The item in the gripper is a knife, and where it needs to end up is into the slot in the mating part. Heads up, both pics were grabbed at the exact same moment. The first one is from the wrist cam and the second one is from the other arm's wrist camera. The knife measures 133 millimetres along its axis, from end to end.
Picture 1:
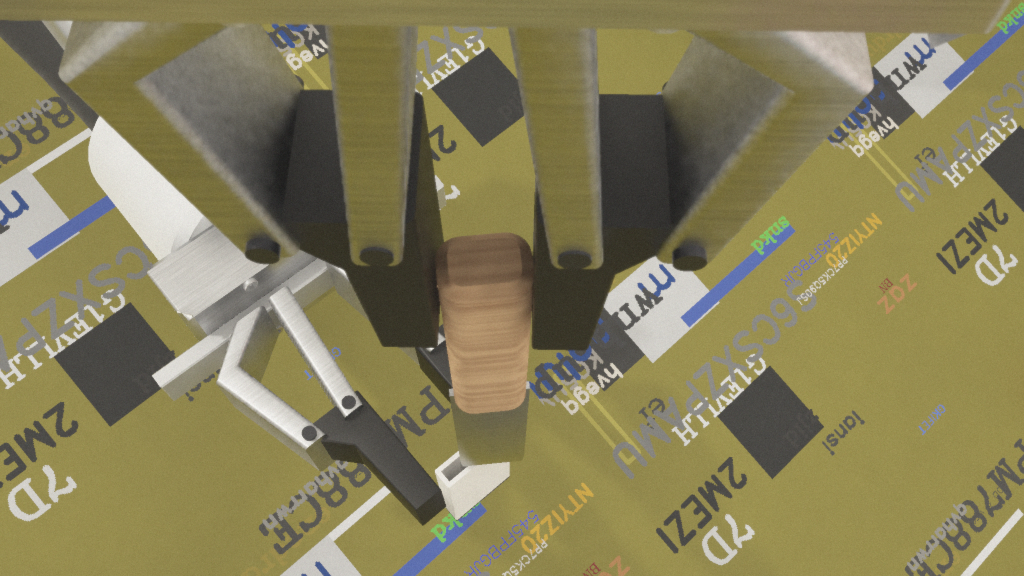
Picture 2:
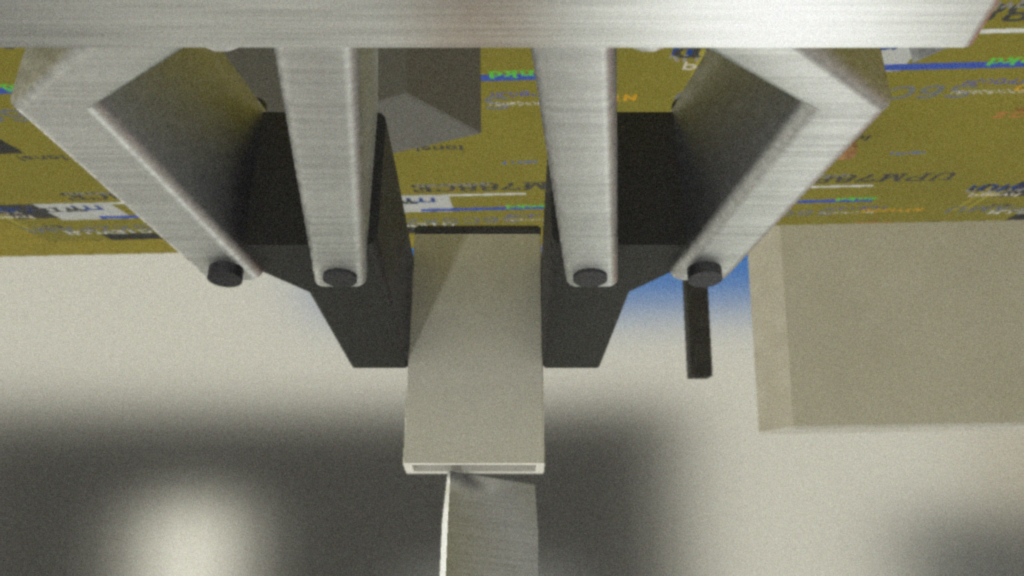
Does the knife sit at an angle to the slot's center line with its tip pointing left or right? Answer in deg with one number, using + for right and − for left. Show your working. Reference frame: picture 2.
Tip at (492, 478)
10 mm back along its center line: (491, 539)
If it were straight, that would be at (491, 538)
The difference has a component of 0.7 px left
At about 6.11 px/mm, that's 0.7 / 6.11 = 0.1 mm
Its back end leans asin(0.1 / 10) = 1° that way, so its tip points right
Final answer: 1

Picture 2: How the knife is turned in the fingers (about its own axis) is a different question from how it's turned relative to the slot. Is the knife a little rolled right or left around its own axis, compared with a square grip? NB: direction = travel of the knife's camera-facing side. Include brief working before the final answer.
Across its tip, its midline runs from (449, 471) to (533, 485)
Square in the fingers, that would run from (452, 470) to (529, 486)
So it's rolled about 7° left
Final answer: left

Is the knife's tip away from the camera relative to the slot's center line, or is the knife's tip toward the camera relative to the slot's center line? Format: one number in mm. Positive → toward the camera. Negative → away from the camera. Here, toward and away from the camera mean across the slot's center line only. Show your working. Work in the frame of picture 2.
Picture 2: tip at (492, 478), slot at (474, 468)
Picture 1: tip at (492, 462), slot at (472, 454)
Let g be the gap along the axis, d the offset away from picture 2's camera, and s the offset to the right in picture 2
s ≈ 3.0 mm
In picture 2 it looks 1.6 mm out along the axis: 0.97 g + 0.26 d = 1.6
In picture 1 it looks -3.1 mm out along the axis: 0.28 g - 0.83 d + 0.48 s = -3.1
Solving: g = 0.2 mm, d = 5.5 mm
Final answer: -5.5

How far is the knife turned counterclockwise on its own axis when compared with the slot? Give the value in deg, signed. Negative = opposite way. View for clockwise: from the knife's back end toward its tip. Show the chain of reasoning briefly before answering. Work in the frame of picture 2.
Across its tip, its midline runs from (449, 471) to (533, 485)
Matched to the slot, that would run from (441, 477) to (542, 479)
So it's rolled about 35° clockwise
Final answer: -35

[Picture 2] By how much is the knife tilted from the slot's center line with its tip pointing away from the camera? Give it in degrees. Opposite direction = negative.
-2

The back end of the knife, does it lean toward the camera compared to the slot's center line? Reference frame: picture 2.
no
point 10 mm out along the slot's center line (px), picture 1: (470, 444)
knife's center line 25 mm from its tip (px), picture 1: (491, 439)
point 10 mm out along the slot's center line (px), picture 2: (473, 530)
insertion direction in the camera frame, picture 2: [0.00, -0.90, 0.43]
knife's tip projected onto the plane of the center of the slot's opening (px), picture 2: (492, 477)
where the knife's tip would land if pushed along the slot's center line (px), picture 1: (492, 462)

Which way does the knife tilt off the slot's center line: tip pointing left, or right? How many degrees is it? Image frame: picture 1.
0 degrees

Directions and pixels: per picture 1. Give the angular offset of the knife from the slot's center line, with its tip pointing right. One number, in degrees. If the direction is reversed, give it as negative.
0

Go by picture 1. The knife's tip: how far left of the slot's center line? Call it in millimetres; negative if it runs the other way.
-5.5

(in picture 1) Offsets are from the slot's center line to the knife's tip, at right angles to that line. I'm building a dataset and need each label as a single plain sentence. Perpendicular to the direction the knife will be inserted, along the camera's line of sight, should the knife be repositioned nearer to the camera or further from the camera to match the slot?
It should be repositioned further from the camera.

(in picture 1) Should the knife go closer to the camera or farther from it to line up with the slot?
Farther
